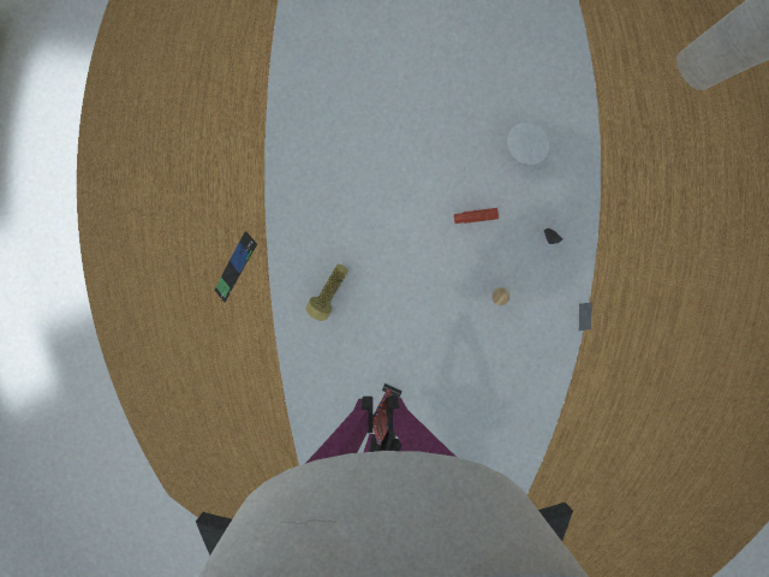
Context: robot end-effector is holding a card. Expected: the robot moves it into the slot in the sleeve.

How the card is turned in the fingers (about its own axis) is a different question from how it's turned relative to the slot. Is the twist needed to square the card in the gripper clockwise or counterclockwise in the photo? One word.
counterclockwise
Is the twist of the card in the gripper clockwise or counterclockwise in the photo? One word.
clockwise
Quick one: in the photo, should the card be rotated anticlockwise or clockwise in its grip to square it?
It should be rotated anticlockwise in its grip.
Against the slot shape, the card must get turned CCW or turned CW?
CCW
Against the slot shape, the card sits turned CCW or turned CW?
CW
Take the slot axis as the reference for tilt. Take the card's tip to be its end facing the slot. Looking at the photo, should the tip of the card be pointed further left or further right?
It should be pointed further left.
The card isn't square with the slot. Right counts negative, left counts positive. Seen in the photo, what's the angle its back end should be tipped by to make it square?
-4°
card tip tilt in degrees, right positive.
4
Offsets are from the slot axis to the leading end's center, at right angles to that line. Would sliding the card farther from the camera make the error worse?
No
